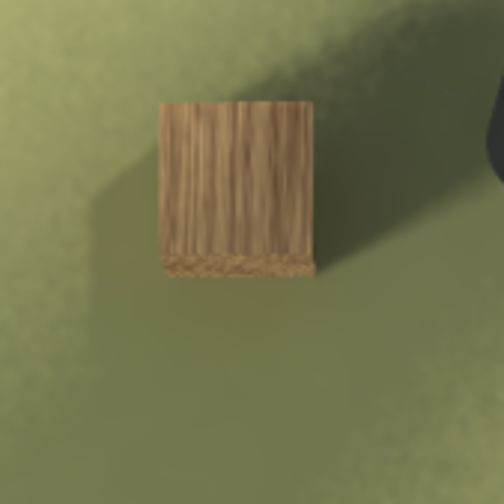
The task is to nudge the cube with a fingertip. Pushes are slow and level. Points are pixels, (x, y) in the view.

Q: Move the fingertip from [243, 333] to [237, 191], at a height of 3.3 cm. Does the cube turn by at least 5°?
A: No

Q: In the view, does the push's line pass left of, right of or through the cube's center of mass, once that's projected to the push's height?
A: Through it
